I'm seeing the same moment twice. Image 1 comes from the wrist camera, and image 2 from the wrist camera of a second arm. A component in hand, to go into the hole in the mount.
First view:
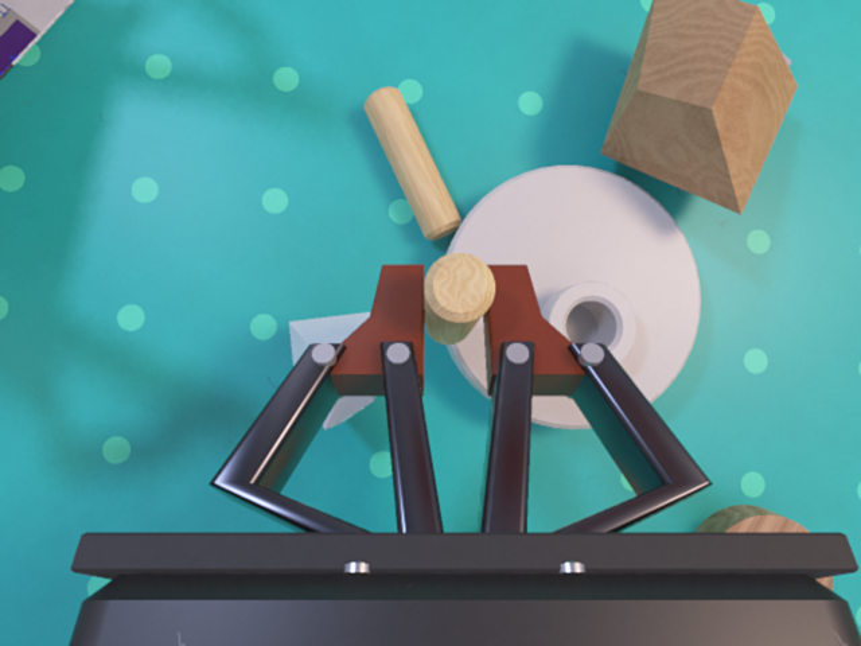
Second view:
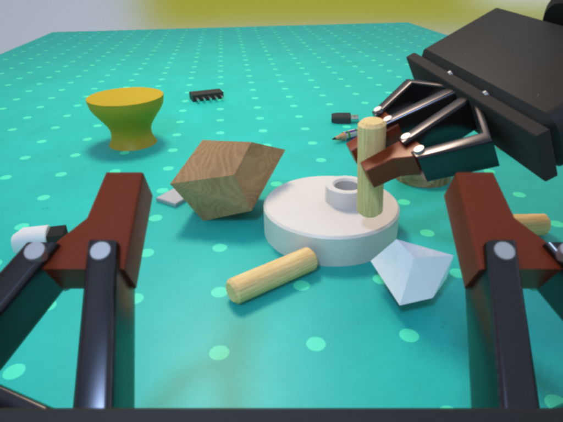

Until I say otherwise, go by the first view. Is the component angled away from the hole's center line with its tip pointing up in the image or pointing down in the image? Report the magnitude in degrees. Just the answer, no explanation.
4° down
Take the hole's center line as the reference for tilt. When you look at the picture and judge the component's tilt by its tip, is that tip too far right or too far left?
The tip is too far right.
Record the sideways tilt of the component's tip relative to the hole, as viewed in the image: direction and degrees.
Right, 3°
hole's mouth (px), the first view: (593, 326)
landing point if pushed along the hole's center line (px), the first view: (447, 322)
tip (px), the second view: (369, 212)
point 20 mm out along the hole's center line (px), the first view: (620, 323)
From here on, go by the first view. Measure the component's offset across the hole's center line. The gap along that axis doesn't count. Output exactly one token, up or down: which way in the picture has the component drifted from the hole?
up
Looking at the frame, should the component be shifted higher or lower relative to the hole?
Lower
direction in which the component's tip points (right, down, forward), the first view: [-0.02, 0.15, 0.99]
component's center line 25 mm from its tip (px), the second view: (370, 172)
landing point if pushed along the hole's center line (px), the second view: (369, 217)
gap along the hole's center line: 3.0 mm
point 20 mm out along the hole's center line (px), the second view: (348, 155)
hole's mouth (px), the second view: (347, 184)
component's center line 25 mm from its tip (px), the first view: (452, 308)
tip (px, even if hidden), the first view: (448, 321)
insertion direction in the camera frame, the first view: [-0.07, 0.07, 1.00]
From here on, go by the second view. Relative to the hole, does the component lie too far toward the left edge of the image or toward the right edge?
It lies too far toward the right edge.
